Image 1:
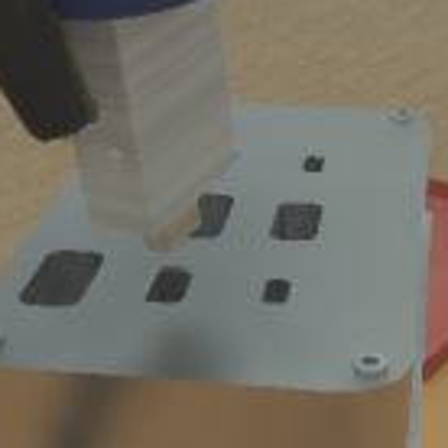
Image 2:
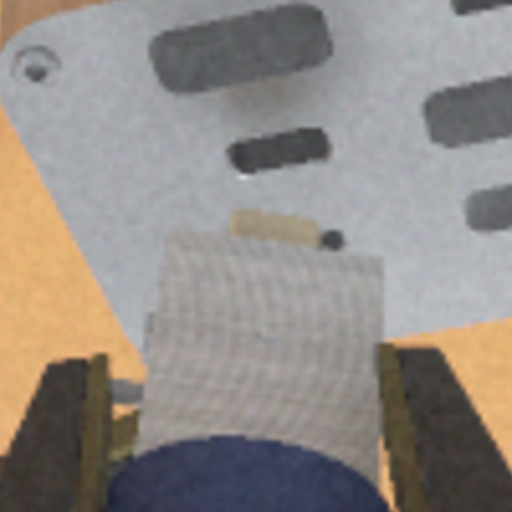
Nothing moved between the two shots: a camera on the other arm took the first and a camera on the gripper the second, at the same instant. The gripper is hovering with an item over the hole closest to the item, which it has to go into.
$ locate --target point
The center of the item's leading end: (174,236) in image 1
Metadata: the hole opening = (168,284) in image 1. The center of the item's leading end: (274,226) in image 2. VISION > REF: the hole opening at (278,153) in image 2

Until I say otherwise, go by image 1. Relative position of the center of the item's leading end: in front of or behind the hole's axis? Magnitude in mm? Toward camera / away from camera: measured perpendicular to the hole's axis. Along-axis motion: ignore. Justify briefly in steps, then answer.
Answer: Image 1: tip at (174,236), hole at (168,284)
Image 2: tip at (274,226), hole at (278,153)
Let g be the gap along the axis, d the offset away from image 1's camera, and s the offset to the right in image 1
s ≈ 1.2 mm
In image 1 it looks 6.6 mm out along the axis: 0.89 g + 0.46 d = 6.6
In image 2 it looks -1.0 mm across the axis (right is positive): 0.91 d + 0.42 s = -1.0
Solving: g = 8.3 mm, d = -1.7 mm
=> 1.7 mm in front
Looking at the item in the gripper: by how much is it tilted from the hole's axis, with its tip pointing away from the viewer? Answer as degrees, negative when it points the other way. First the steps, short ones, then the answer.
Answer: If it were straight, the item would be seen about 65° from end-on
It's seen about 61° from end-on
Its tail end leans 65 - 61 = 4° toward the viewer, so its tip points away from the viewer
=> 4
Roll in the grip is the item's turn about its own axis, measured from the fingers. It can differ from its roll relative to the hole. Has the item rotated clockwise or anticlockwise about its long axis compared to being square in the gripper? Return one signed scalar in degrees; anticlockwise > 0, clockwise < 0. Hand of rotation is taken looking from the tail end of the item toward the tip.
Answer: -9
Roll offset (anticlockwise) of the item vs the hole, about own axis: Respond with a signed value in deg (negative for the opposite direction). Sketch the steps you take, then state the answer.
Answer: Across its tip, its midline runs from (162,233) to (185,238)
Matched to the hole, that would run from (160,236) to (187,236)
So it's rolled about 22° clockwise
=> -22
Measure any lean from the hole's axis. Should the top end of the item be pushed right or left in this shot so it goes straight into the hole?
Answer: Right.
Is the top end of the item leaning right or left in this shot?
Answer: Left.
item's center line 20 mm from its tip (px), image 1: (150,99)
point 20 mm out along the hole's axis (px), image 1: (160,150)
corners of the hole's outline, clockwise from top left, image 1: (158,267), (193,269), (179,302), (142,300)
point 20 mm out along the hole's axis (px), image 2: (290,307)
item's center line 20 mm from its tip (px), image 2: (260,383)
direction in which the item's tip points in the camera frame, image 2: [0.12, -0.70, 0.71]
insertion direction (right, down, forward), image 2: [0.00, -0.74, 0.68]
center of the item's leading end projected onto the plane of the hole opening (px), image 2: (270,165)
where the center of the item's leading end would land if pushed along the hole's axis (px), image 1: (177,289)
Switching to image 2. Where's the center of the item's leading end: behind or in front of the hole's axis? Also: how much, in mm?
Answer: 1.8 mm behind
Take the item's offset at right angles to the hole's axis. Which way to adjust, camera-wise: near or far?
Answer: Near.
